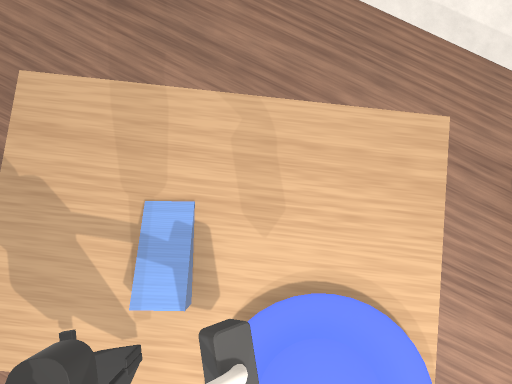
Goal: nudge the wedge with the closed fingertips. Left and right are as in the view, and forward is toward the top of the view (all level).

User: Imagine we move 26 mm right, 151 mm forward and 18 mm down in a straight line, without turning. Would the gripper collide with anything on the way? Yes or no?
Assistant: Yes
